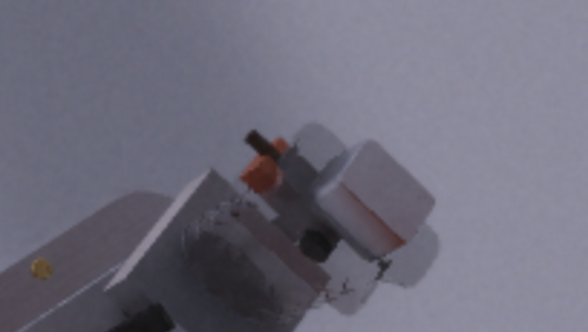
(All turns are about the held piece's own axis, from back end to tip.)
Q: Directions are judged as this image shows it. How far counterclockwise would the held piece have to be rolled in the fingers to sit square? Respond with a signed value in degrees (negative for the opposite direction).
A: -16
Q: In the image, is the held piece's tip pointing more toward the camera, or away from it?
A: Toward
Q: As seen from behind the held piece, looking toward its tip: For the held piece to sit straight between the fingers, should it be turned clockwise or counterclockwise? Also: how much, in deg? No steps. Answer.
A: Counterclockwise, 16°
